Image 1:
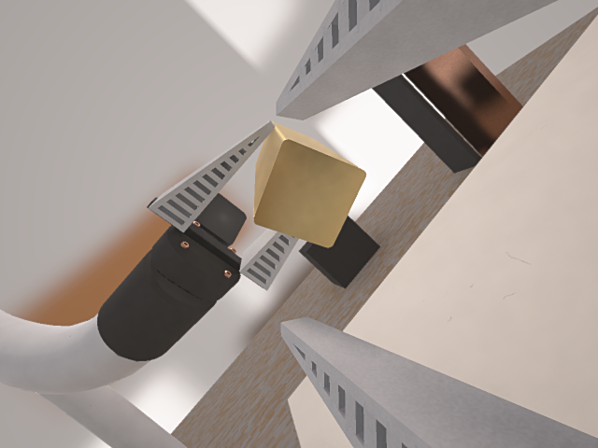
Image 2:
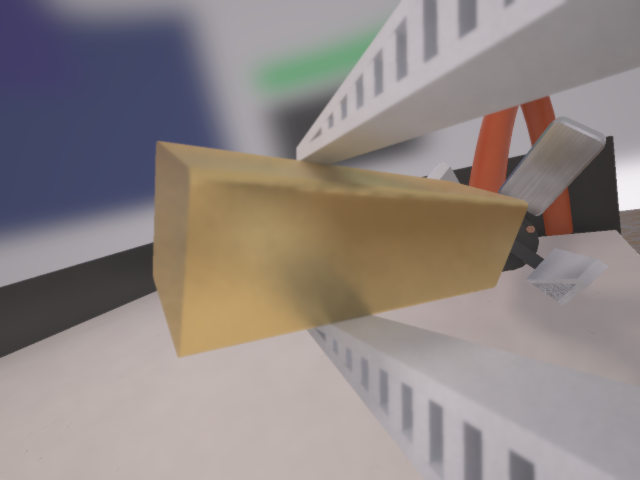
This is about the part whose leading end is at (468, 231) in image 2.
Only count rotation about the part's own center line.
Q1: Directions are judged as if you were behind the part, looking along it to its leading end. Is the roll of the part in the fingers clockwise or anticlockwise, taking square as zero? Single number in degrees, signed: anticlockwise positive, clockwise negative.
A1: -21.2
